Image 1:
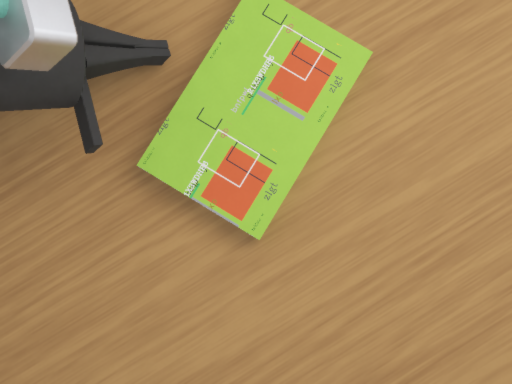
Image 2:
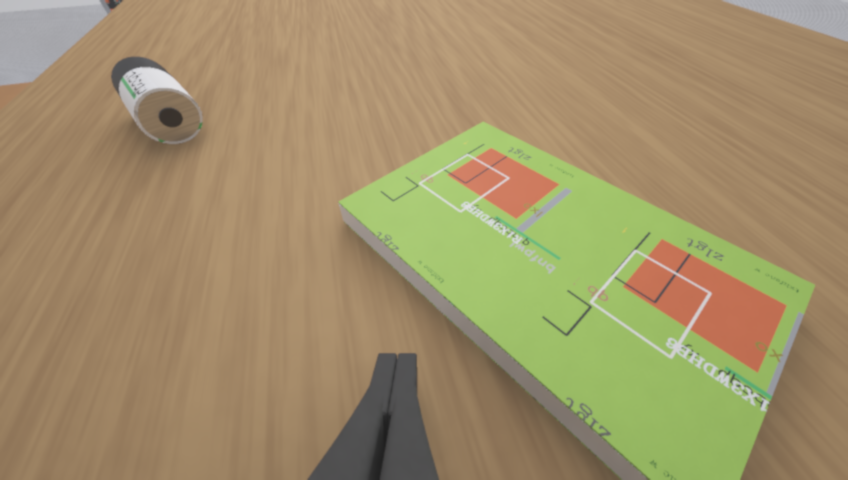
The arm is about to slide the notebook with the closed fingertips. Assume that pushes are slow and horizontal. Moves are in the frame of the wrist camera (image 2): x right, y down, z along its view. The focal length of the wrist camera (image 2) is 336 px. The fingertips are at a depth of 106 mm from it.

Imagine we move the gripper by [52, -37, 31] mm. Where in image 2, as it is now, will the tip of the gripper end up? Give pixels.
[530, 254]

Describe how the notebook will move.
It slides along with almost no turn.
